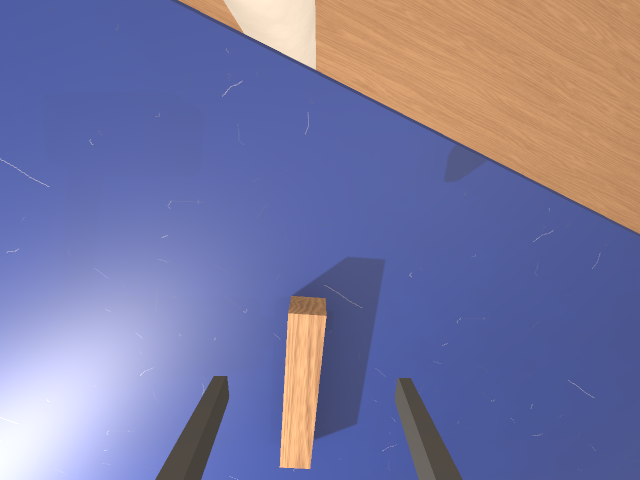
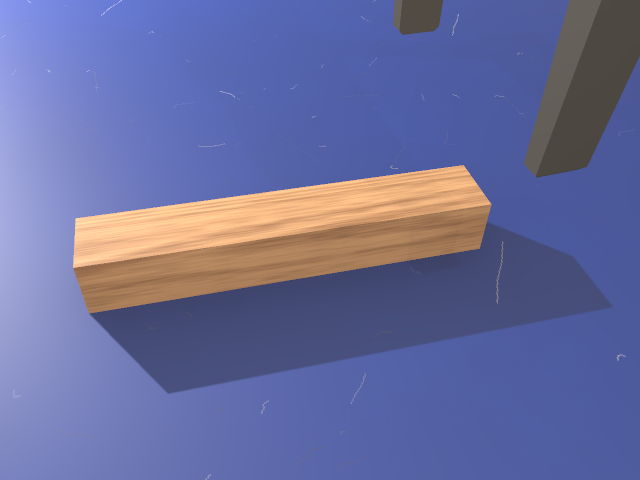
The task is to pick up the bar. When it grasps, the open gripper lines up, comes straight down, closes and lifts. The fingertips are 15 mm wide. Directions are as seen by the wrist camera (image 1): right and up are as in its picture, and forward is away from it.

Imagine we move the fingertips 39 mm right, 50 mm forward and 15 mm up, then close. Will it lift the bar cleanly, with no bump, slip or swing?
No.

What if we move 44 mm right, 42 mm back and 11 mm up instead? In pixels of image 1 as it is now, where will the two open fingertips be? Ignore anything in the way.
(316, 421) and (559, 423)

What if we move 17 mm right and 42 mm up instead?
(263, 300) and (431, 303)

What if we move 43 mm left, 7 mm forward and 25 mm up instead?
(150, 331) and (310, 333)

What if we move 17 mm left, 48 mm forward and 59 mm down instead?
(227, 435) and (351, 436)
